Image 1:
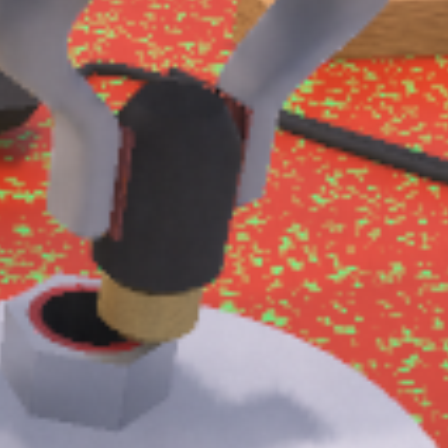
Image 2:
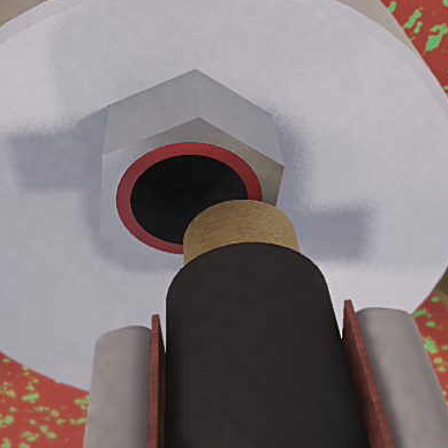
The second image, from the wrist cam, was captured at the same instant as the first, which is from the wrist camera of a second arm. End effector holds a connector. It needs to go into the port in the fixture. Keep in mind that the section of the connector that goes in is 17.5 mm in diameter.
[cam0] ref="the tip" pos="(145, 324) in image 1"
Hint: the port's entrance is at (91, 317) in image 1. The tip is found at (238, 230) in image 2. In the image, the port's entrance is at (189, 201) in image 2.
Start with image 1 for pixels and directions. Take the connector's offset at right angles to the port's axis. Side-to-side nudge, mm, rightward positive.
-9.6 mm

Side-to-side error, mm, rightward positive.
9.6 mm

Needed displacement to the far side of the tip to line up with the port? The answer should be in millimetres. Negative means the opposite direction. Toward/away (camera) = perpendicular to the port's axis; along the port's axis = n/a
0.6
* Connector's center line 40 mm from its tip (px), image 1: (176, 121)
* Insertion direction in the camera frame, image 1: [-0.02, 0.87, 0.49]
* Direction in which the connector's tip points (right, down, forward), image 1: [-0.02, 0.87, 0.49]
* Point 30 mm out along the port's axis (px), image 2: (196, 375)
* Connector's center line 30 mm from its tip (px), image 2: (260, 408)
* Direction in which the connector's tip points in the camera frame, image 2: [-0.02, -0.53, 0.85]
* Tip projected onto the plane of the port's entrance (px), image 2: (237, 228)
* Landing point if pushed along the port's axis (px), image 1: (145, 327)
